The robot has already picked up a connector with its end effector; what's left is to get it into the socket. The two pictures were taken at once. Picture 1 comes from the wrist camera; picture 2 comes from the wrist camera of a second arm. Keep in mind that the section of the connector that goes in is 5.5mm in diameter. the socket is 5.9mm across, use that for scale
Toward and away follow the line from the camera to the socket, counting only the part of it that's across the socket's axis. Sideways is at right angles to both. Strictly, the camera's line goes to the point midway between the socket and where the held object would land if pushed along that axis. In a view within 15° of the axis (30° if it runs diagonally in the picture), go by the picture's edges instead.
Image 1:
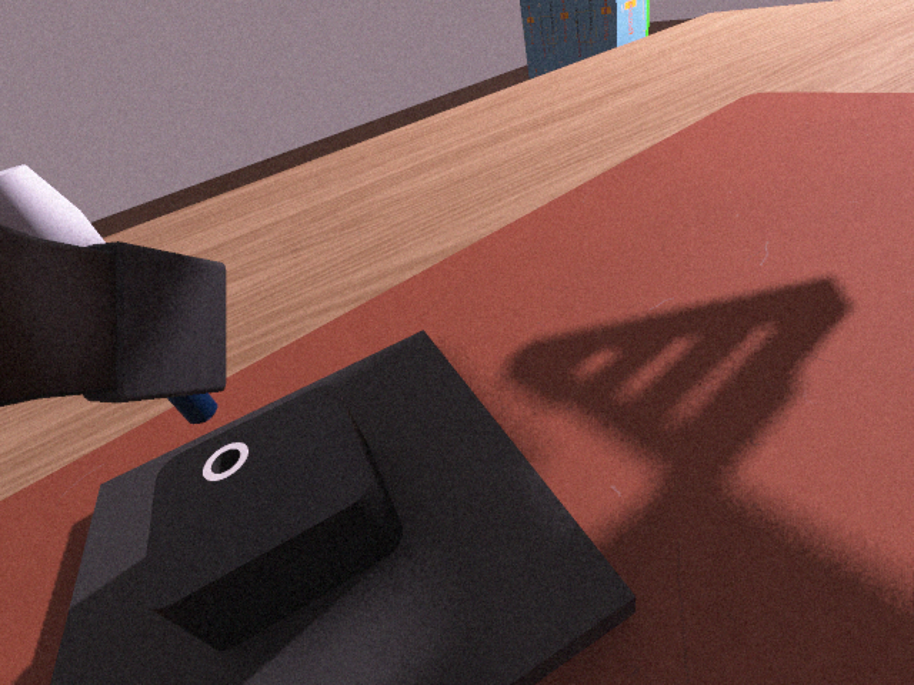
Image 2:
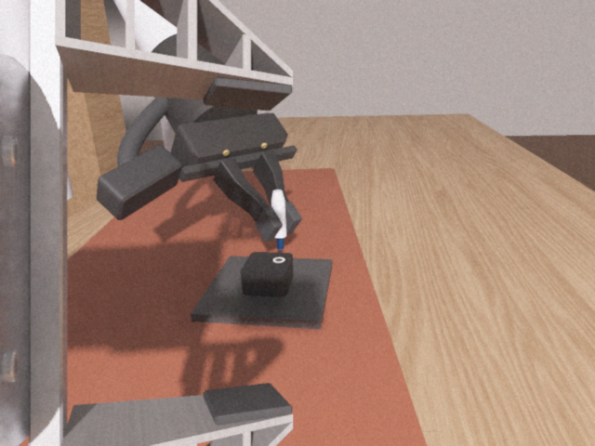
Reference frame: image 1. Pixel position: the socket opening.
(225, 461)
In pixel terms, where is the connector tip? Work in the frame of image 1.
(205, 415)
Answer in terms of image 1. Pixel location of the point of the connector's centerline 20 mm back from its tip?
(132, 331)
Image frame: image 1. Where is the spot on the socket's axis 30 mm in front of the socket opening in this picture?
(119, 343)
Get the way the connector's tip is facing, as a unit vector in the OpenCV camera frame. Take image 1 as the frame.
[0.23, 0.76, 0.61]
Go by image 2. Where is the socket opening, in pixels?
(278, 260)
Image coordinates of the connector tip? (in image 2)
(280, 249)
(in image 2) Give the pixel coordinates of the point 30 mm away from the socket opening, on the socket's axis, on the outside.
(276, 223)
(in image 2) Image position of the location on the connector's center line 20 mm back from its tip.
(279, 224)
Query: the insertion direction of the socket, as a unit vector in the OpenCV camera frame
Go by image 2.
[0.04, 0.93, 0.37]
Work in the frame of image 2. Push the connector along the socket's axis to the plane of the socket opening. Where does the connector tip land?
(281, 261)
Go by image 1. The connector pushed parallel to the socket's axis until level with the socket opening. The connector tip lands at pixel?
(234, 449)
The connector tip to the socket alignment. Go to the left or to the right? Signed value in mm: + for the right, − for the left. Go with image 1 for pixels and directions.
-2.5
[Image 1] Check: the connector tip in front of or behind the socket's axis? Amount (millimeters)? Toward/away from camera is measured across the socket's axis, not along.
1.4 mm behind
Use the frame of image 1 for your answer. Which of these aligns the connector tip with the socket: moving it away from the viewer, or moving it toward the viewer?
toward
